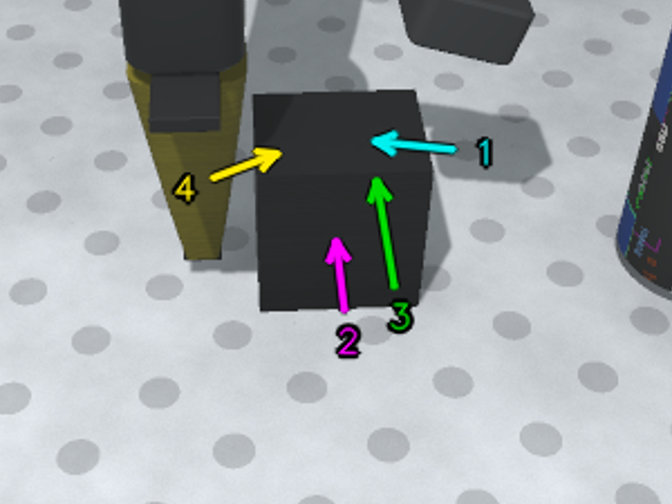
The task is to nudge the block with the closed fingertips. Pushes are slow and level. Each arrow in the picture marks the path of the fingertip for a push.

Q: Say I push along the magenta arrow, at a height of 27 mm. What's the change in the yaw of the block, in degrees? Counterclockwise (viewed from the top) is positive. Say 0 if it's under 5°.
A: 0
